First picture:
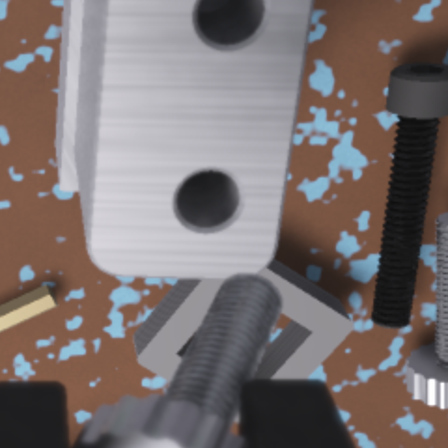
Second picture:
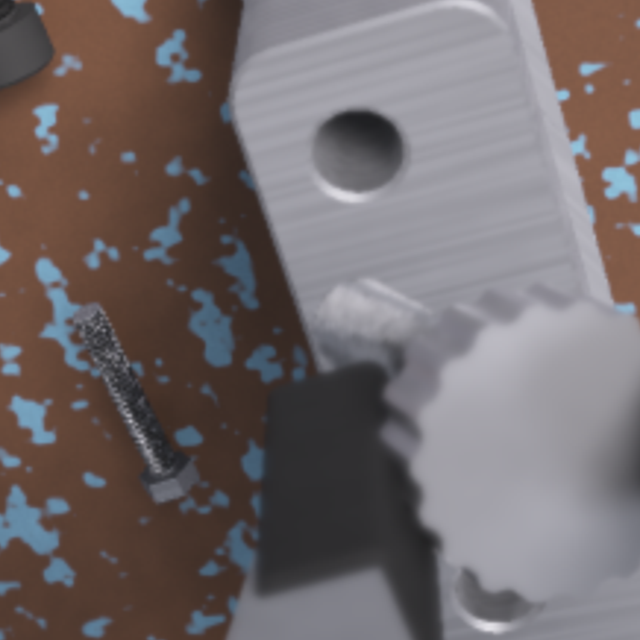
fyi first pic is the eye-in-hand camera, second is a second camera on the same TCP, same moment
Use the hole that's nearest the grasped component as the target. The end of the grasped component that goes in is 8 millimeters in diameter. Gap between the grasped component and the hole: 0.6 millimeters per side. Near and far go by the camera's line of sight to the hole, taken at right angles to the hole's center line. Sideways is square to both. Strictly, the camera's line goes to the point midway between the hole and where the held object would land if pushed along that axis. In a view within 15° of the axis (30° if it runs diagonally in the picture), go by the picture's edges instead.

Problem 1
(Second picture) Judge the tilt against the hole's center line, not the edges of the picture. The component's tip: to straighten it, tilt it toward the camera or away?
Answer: Toward, by 17°.
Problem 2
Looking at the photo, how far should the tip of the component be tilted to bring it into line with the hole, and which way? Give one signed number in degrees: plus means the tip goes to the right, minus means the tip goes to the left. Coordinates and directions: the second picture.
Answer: 18°
